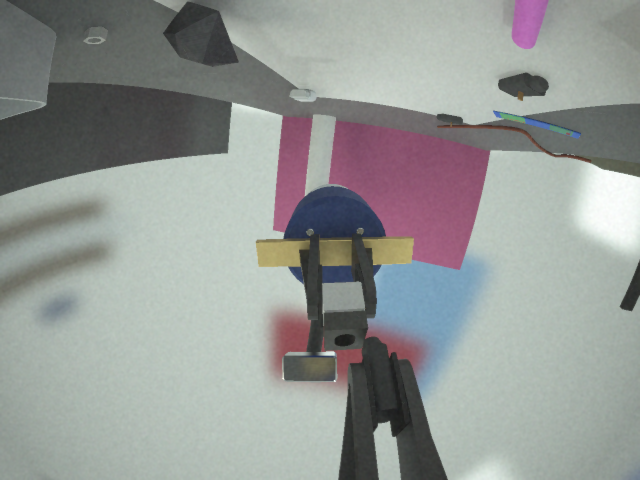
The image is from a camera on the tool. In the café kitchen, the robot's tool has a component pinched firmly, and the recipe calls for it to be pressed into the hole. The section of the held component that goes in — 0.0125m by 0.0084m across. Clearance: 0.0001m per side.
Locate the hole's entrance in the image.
(344, 340)
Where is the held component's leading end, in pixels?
(370, 342)
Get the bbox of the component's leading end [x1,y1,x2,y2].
[362, 336, 378, 348]
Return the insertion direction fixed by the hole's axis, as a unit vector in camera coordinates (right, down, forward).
[-0.02, -0.70, 0.71]
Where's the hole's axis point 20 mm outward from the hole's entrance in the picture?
(348, 385)
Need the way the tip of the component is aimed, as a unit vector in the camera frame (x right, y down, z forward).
[-0.02, -0.57, 0.82]
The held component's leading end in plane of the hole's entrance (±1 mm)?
yes
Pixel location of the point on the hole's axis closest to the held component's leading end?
(344, 342)
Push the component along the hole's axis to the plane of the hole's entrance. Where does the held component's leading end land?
(370, 340)
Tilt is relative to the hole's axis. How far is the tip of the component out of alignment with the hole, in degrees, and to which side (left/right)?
2 degrees, left
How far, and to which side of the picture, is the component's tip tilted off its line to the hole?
2° to the left
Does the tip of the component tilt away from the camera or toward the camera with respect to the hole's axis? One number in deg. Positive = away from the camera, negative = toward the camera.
9
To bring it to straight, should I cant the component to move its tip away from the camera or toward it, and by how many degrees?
Tip toward the camera, 9°
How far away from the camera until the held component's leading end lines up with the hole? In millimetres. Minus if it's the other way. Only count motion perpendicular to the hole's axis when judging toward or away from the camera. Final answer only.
-4.2
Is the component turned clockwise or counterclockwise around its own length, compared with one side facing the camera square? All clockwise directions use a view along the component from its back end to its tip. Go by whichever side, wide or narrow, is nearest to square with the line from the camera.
clockwise
